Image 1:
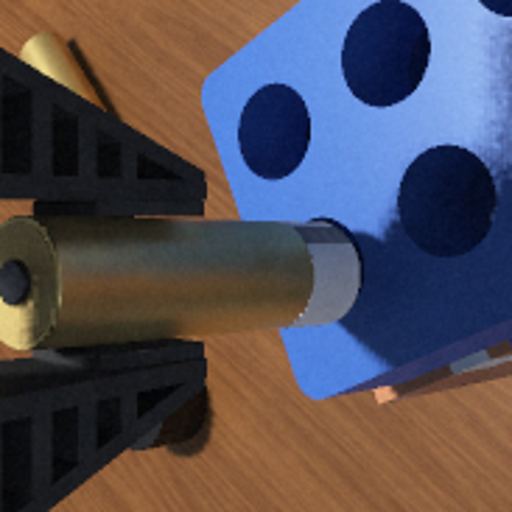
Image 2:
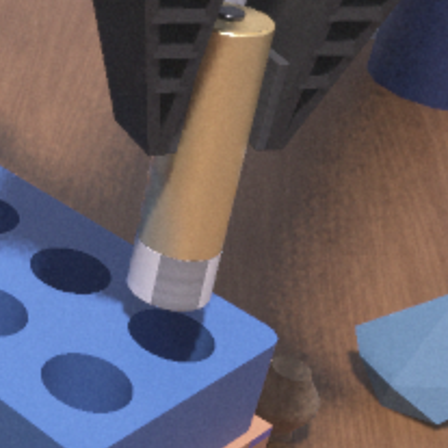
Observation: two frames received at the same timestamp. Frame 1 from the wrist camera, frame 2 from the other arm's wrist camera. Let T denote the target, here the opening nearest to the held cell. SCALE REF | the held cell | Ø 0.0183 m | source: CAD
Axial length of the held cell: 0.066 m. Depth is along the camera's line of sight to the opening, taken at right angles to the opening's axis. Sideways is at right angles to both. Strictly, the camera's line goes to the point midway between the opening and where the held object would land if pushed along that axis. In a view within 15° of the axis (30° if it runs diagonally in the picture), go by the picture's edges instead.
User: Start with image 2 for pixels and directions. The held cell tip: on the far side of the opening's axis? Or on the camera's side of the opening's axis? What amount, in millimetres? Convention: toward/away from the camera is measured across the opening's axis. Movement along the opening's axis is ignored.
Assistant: Far side, 5.0 mm

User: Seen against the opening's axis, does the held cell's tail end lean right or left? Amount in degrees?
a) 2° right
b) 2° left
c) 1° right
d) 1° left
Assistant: b

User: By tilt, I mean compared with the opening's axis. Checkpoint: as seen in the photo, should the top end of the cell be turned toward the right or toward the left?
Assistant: right

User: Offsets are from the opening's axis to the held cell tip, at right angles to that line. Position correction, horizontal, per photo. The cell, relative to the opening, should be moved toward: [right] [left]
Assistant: Right
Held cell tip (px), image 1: (319, 273)
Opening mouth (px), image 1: (322, 268)
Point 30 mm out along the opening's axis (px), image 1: (209, 275)
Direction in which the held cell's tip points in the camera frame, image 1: [0.72, 0.02, 0.70]
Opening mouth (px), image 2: (171, 335)
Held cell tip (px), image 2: (168, 288)
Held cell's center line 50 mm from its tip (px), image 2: (213, 84)
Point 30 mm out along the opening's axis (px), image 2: (202, 219)
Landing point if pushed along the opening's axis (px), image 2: (160, 318)
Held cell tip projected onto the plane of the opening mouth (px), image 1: (348, 271)
